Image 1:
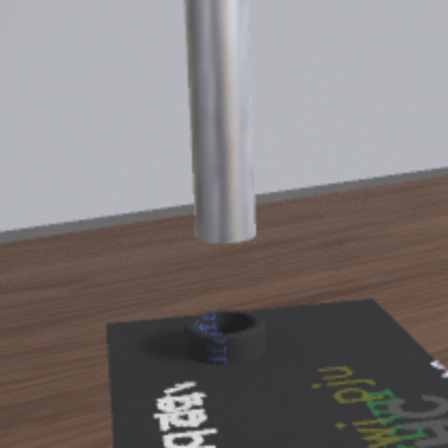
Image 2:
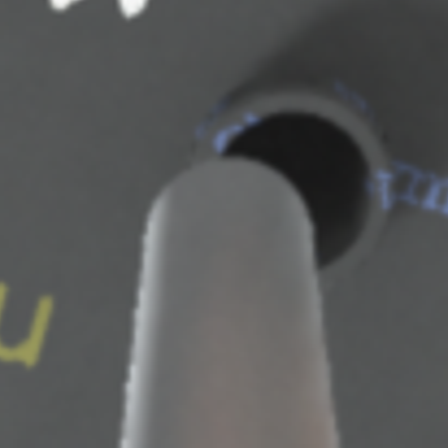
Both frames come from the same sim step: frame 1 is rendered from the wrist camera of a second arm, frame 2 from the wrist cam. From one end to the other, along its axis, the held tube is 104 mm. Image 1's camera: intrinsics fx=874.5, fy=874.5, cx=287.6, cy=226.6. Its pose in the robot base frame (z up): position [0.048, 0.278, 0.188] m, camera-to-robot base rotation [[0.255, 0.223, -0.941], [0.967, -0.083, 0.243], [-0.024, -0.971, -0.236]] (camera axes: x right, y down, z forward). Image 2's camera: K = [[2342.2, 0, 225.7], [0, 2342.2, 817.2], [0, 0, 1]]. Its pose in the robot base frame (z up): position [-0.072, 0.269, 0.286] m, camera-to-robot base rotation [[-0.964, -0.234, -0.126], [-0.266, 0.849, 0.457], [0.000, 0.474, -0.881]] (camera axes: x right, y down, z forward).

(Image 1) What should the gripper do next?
Move the held tube 0.7 mm to the left and 4.0 mm further from the camera. Then slide it straight in.
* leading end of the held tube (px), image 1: (225, 235)
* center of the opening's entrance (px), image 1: (224, 322)
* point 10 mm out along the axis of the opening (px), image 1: (222, 263)
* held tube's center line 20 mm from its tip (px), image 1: (220, 104)
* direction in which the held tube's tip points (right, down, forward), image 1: [0.02, 0.97, 0.24]
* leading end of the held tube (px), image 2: (229, 241)
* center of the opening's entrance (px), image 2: (292, 193)
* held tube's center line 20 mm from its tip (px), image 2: (229, 347)
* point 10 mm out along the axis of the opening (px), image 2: (296, 235)
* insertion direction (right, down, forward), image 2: [0.00, -0.47, 0.88]
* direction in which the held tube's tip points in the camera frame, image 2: [0.00, -0.47, 0.88]
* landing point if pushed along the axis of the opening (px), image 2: (228, 176)
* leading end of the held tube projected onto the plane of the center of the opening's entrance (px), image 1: (229, 331)
